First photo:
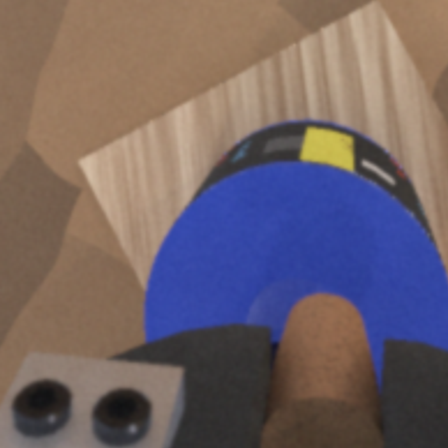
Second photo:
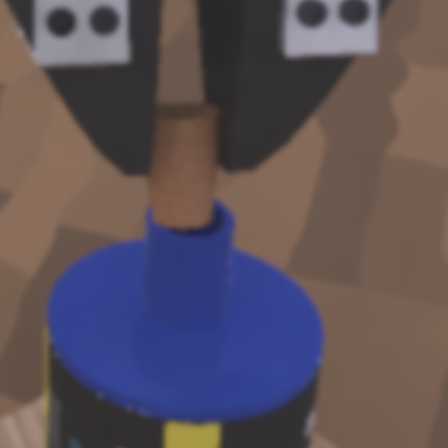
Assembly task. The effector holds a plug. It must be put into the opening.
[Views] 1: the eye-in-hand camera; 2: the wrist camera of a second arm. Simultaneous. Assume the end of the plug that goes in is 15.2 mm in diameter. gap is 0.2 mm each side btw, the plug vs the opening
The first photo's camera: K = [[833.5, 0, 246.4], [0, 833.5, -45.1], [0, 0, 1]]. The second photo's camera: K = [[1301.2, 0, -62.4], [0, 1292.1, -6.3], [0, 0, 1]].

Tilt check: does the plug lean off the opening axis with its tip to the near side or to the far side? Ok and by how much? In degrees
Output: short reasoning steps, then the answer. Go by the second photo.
If it were straight, the plug would be seen about 56° from end-on
It's seen about 72° from end-on
Its back end leans 72 - 56 = 16° to the far side, so its tip points to the near side
Final answer: near side, 16°

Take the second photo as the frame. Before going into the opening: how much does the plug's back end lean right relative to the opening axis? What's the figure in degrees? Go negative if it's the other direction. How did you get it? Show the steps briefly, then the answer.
Tip at (181, 219)
20 mm back along its center line: (179, 126)
If it were straight, that would be at (187, 137)
The difference has a component of 8.8 px left
At about 4.96 px/mm, that's 8.8 / 4.96 = 1.8 mm
Its back end leans asin(1.8 / 20) = 5° that way, so its tip points right
Final answer: -5

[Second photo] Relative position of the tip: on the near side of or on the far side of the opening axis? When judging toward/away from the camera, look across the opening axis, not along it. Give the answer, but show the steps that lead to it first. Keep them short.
The second photo: tip at (181, 219), opening at (190, 216)
The first photo: tip at (325, 326), opening at (288, 387)
Let g be the gap along the axis, d the offset away from the second photo's camera, and s the offset to the right in the second photo
s ≈ -1.8 mm
In the second photo it looks -0.6 mm out along the axis: 0.83 g + 0.55 d = -0.6
In the first photo it looks -9.4 mm out along the axis: 0.43 g + 0.89 d - 0.15 s = -9.4
Solving: g = 9.5 mm, d = -15.5 mm
Final answer: near side

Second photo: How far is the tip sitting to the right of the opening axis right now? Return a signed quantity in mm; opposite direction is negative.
-1.8

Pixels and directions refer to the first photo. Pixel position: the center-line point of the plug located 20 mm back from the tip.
(322, 428)

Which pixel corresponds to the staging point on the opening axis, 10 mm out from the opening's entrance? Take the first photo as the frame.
(284, 418)

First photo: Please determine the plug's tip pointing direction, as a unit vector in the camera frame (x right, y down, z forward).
[0.11, -0.25, 0.96]

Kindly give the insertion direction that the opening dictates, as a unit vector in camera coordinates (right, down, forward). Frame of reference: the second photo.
[0.02, 0.91, 0.41]

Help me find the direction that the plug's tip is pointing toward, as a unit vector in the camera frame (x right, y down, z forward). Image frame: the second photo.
[0.05, 0.99, 0.14]

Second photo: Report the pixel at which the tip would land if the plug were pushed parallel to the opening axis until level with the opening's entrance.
(179, 256)

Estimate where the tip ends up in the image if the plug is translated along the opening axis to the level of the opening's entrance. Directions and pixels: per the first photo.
(326, 303)

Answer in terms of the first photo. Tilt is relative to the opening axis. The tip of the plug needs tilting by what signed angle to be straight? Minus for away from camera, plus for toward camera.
-16°

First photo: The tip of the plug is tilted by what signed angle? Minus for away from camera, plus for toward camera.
+16°

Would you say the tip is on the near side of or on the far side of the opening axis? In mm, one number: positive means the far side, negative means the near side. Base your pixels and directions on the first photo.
-14.9

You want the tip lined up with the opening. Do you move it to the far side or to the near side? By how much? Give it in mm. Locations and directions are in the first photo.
far side, 14.9 mm
